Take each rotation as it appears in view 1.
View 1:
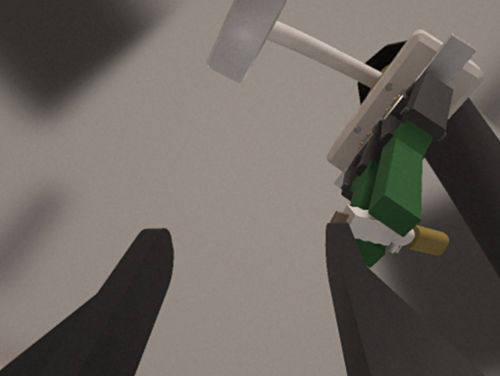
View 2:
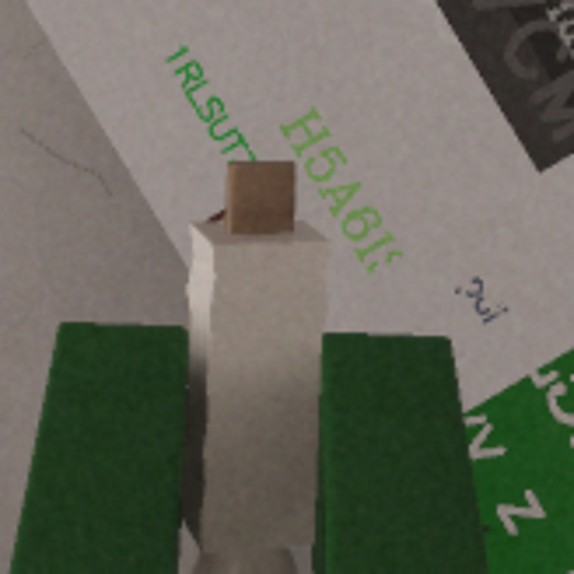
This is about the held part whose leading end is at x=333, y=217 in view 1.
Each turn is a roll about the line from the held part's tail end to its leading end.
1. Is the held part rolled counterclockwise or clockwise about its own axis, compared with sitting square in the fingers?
counterclockwise
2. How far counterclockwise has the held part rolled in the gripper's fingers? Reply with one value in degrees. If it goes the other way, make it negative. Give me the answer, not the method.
15.7
